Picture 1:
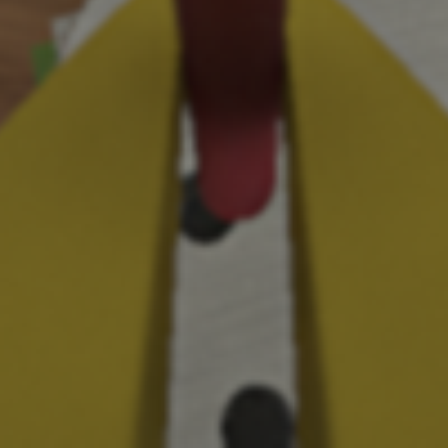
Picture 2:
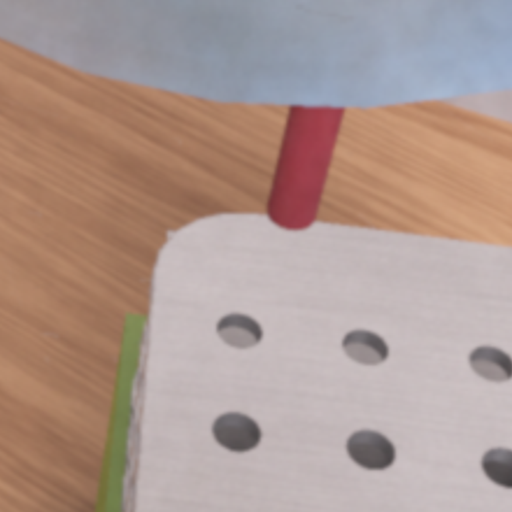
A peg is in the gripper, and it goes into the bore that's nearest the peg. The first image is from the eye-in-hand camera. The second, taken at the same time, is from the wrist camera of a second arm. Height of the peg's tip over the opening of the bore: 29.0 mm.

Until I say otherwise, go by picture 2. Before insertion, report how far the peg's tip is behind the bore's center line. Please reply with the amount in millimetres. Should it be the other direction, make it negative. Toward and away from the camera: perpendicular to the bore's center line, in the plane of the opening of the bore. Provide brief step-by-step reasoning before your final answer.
Lower end at [291, 213], bore at [239, 330]
Gap along the axis ≈ 29.0 mm
Pushed straight in, it lands at [254, 350]
Its miss has a component of 15.3 px toward the viewer
Scale that way ≈ 4.96 px/mm
Offset = 15.3 / 4.96 = 3.1 mm
=> -3.1
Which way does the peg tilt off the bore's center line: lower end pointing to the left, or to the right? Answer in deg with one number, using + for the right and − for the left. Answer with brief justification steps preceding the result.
Lower end at [291, 213]
10 mm back along its center line: [304, 158]
If it were straight, that would be at [305, 158]
The difference has a component of 0.8 px to the left
At about 7.8 px/mm, that's 0.8 / 7.8 = 0.1 mm
Its back end leans asin(0.1 / 10) = 1° that way, so its lower end points to the right
=> +1
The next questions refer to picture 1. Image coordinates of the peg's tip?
[237, 177]
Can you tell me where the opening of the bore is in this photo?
[205, 205]
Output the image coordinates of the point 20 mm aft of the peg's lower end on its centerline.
[235, 122]
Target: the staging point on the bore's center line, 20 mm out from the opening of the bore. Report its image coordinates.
[202, 163]
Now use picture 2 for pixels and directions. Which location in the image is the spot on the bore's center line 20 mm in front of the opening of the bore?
[262, 238]
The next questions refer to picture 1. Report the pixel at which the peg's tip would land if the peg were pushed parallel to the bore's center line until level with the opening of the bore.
[236, 236]
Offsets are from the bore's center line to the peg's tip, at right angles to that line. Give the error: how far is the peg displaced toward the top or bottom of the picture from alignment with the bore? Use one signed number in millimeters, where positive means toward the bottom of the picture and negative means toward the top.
+2.8 mm
